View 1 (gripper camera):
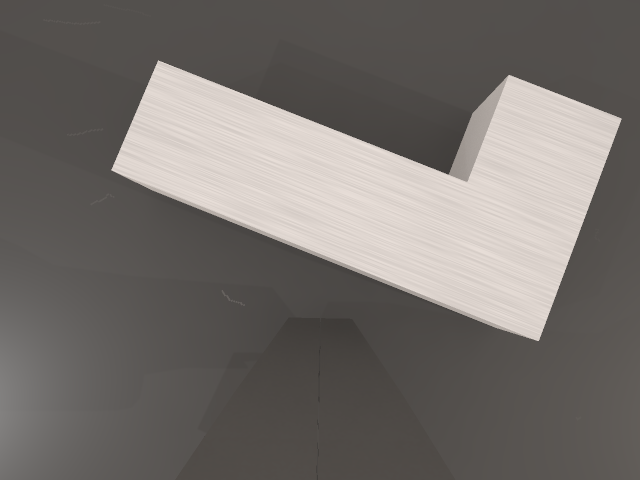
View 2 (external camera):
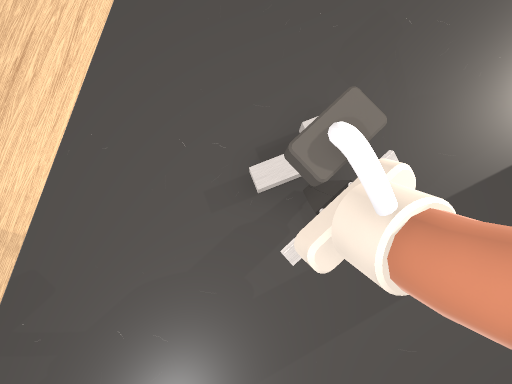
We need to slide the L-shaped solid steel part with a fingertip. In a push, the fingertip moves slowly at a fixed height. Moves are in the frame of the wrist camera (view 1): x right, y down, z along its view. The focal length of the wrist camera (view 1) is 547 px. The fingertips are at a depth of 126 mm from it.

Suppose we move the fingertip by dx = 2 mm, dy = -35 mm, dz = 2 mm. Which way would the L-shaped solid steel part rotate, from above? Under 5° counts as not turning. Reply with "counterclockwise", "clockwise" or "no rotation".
clockwise
